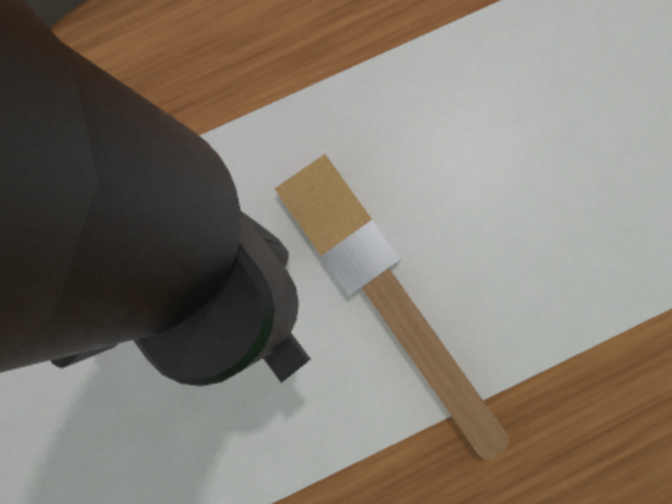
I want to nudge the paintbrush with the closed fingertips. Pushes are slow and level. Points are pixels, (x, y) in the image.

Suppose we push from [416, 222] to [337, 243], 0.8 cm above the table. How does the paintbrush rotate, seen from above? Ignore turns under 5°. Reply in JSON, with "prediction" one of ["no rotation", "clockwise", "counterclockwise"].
{"prediction": "counterclockwise"}

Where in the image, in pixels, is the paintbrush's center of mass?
[383, 288]
